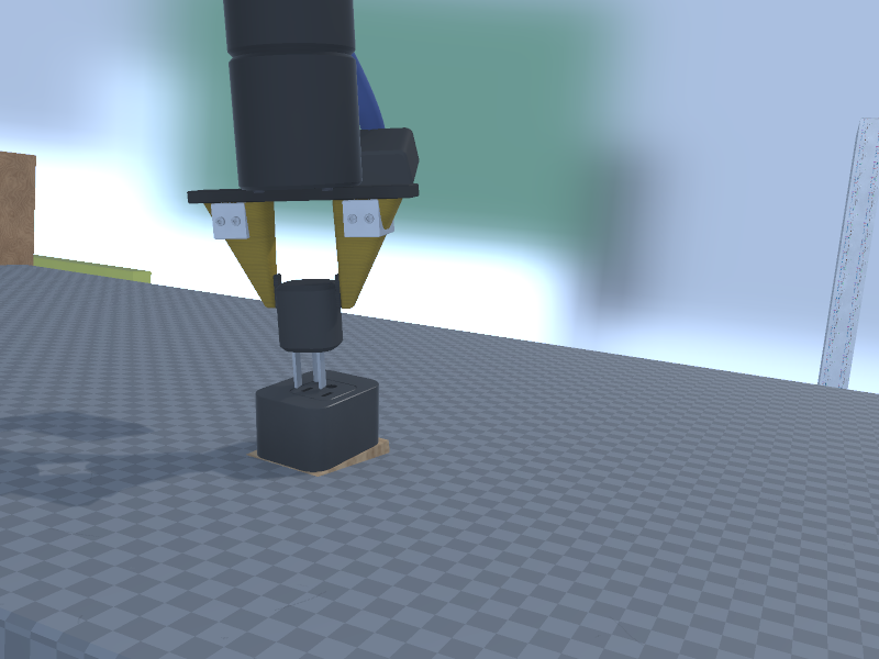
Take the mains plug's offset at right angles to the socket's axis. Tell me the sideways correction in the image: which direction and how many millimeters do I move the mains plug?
Right, 4.6 mm
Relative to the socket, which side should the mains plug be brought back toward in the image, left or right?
Right
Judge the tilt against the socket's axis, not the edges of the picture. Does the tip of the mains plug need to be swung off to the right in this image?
No.
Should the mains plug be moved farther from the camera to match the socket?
No
